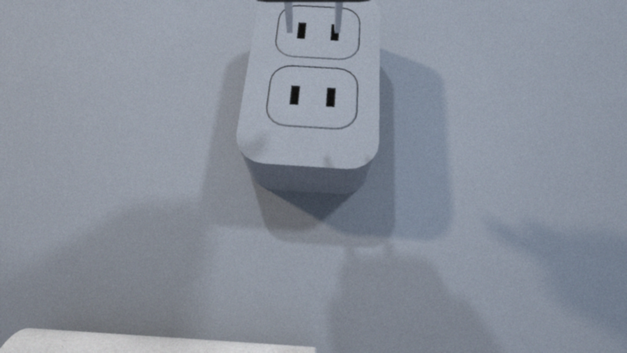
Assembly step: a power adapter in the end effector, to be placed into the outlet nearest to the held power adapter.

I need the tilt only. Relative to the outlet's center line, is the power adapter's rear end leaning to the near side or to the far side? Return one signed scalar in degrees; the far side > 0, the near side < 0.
-1

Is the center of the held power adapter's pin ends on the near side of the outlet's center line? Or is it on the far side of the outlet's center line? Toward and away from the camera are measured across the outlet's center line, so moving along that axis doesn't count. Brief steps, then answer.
Leading end at [313, 24], outlet at [312, 96]
Gap along the axis ≈ 32.5 mm
Pushed straight in, it lands at [313, 94]
Its miss has a component of 1.9 px to the far side
Scale that way ≈ 2.41 px/mm
Offset = 1.9 / 2.41 = 0.8 mm
Final answer: far side

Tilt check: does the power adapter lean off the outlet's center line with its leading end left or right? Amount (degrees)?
0 degrees

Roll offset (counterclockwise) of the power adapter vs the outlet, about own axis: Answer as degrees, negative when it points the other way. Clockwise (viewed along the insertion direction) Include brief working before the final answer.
Across its leading end, its midline runs from [287, 24] to [339, 24]
Matched to the outlet, that would run from [287, 23] to [339, 26]
So it's rolled about 4° counterclockwise
Final answer: 4
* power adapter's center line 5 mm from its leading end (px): [313, 10]
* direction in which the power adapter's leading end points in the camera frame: [0.00, 0.36, 0.93]
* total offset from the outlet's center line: 0.8 mm
